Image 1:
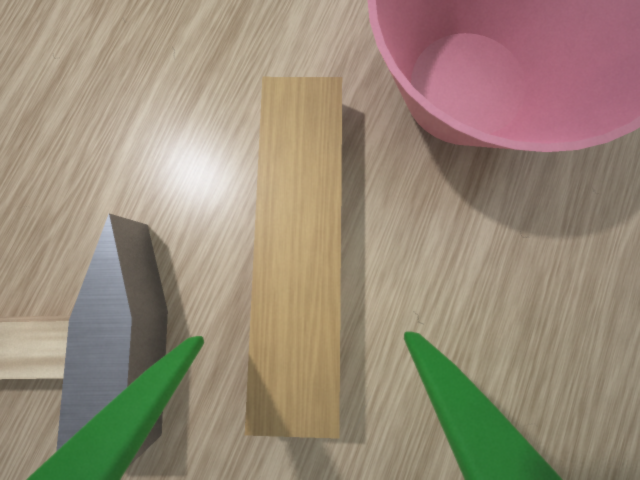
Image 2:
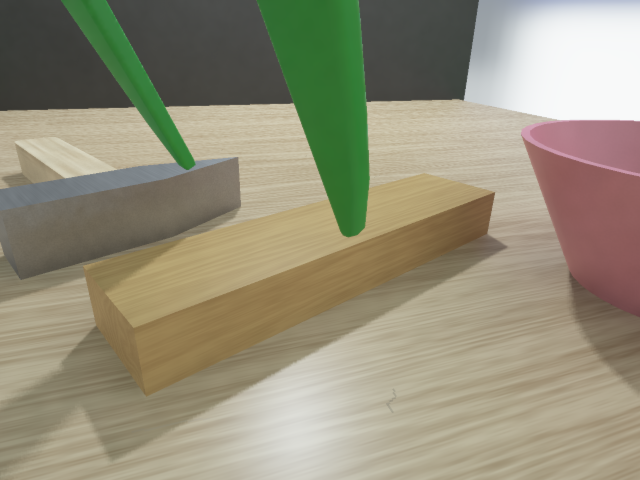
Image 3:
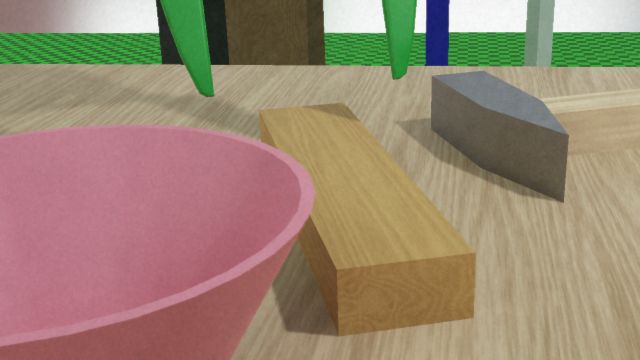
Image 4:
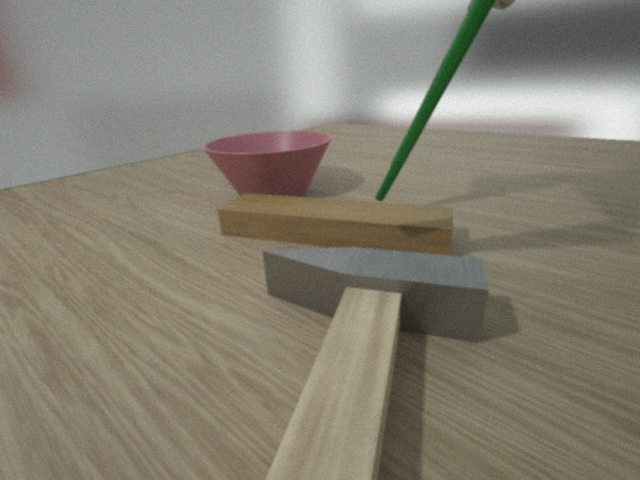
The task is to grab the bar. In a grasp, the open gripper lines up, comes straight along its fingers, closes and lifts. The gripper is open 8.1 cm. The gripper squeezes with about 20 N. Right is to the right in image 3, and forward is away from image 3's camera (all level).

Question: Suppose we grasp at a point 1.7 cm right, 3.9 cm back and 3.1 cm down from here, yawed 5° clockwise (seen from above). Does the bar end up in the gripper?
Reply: Yes.
